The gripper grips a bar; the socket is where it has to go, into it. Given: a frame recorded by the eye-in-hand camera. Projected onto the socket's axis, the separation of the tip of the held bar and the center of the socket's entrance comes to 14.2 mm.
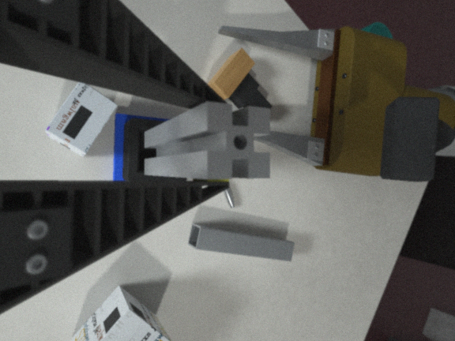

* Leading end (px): (165, 153)
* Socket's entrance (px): (159, 151)
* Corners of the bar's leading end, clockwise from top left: (144, 131), (184, 134), (184, 174), (144, 174)
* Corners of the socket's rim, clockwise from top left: (140, 129), (179, 133), (177, 171), (139, 170)
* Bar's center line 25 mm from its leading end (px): (177, 152)
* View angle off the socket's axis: 16.6°
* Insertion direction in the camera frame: [-0.43, -0.02, 0.90]
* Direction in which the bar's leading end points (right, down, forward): [-0.43, -0.02, 0.90]
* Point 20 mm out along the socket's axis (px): (167, 149)
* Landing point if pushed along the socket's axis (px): (159, 154)

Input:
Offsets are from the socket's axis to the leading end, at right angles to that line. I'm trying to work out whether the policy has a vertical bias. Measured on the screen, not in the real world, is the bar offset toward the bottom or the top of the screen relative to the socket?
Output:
Bottom

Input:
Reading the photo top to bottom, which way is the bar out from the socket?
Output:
Toward the bottom
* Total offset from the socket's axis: 3 mm
